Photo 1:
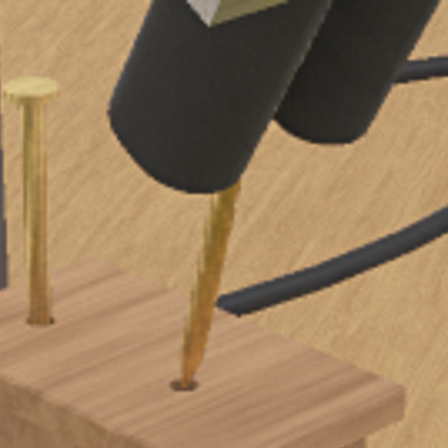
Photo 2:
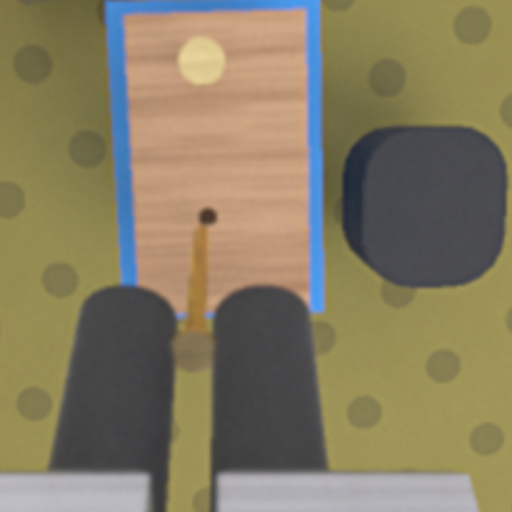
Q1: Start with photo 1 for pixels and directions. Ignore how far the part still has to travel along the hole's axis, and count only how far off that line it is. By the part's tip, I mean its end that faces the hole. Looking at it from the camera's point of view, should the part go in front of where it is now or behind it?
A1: behind
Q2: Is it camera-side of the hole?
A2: Yes.
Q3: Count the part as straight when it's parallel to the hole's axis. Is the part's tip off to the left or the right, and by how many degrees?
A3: The left, 10°
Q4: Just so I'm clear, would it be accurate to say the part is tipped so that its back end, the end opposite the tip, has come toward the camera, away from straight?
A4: Yes
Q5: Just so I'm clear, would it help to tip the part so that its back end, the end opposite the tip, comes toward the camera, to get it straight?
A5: No
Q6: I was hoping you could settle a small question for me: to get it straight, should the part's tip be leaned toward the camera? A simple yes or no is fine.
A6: Yes
